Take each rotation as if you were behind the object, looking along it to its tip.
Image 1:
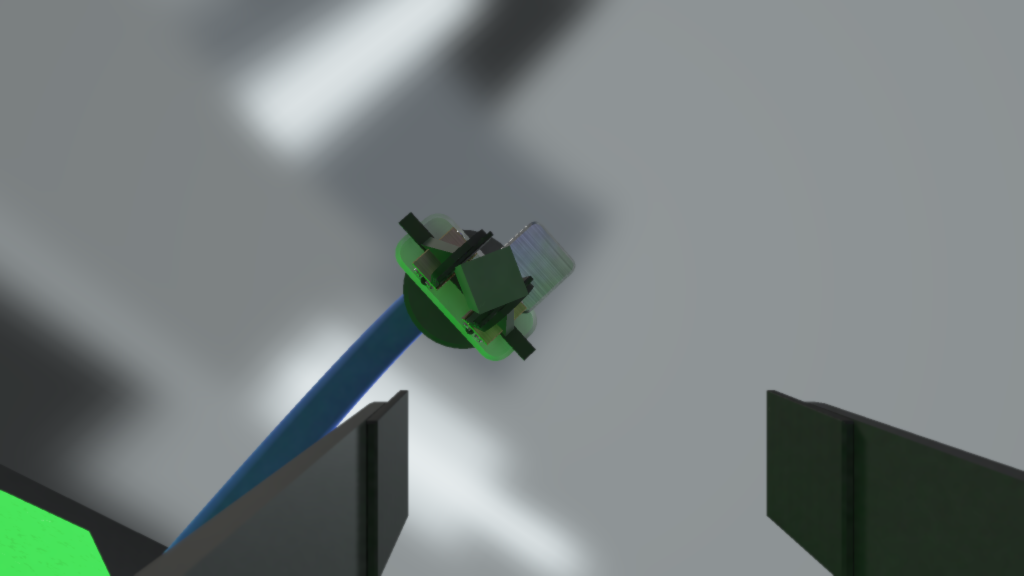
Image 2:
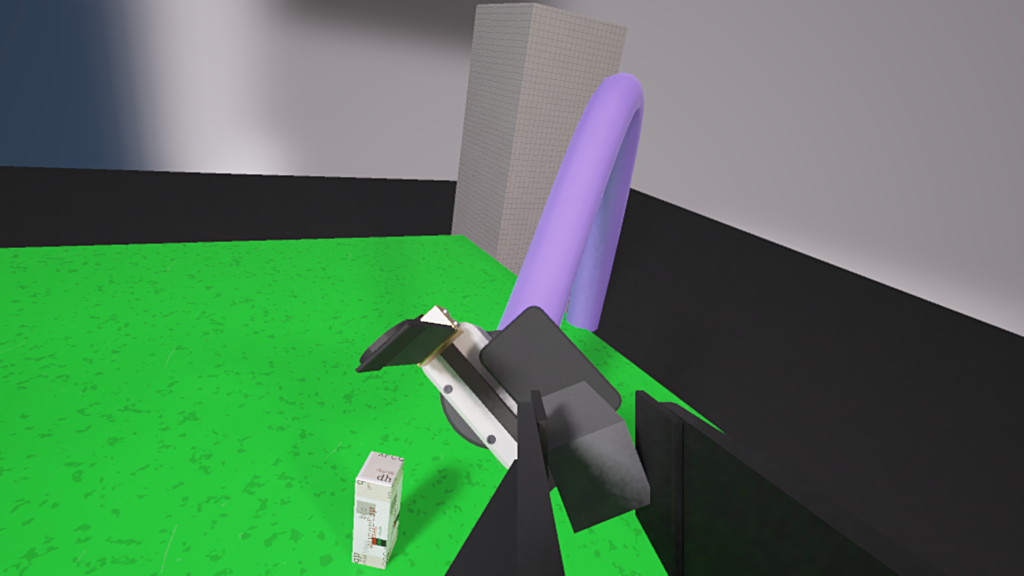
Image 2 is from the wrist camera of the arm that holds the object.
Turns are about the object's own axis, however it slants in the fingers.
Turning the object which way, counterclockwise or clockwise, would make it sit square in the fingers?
Clockwise
